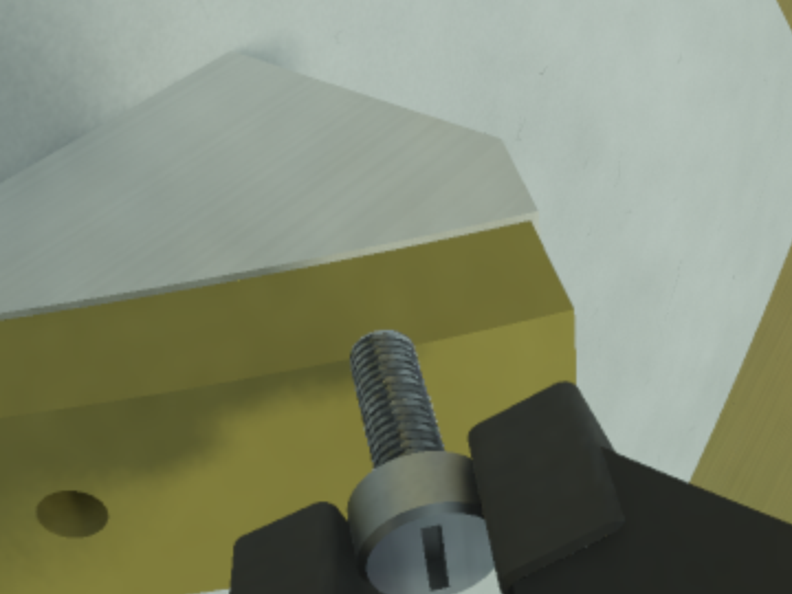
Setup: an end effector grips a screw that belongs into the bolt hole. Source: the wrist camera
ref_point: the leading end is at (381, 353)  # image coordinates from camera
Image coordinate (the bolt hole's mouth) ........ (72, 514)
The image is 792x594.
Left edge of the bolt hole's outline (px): (36, 515)
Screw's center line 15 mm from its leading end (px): (413, 473)
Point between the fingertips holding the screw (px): (433, 517)
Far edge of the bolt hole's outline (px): (76, 538)
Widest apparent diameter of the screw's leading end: 66 px
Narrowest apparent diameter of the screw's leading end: 48 px
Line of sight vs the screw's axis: 42°
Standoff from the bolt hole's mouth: 4.4 mm
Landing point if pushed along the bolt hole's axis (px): (373, 323)

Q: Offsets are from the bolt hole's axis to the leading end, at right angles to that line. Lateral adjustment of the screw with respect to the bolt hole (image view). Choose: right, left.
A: Left

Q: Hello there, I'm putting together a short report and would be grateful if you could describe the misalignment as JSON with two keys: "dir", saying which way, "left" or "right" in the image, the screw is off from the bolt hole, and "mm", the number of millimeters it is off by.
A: {"dir": "right", "mm": 30.4}

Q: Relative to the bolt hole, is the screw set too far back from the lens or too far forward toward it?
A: Too far forward toward the lens, 23.3 mm.

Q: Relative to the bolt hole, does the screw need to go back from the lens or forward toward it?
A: Back from the lens, 23.3 mm.

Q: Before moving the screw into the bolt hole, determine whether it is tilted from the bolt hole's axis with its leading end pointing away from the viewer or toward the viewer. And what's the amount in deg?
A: 0°
